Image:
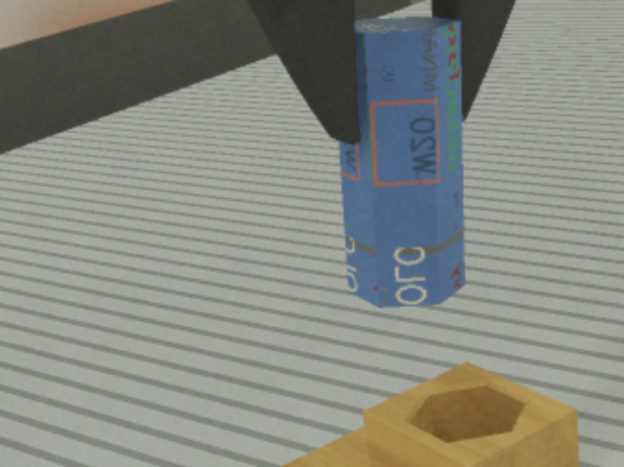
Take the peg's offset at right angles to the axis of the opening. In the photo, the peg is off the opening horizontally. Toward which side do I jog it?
The right side
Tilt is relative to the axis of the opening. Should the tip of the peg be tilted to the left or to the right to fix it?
The tip should be tilted to the right.
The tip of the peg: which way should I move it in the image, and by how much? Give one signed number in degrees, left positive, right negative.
-4°
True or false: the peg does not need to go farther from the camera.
True
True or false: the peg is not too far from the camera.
False
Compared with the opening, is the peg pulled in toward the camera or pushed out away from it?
Pushed out
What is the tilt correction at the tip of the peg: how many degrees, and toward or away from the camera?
3° away from the camera
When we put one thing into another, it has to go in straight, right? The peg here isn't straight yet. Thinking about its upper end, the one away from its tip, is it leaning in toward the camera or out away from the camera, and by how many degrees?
Out away from the camera, 3 degrees.
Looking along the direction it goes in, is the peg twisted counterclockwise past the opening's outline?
No.
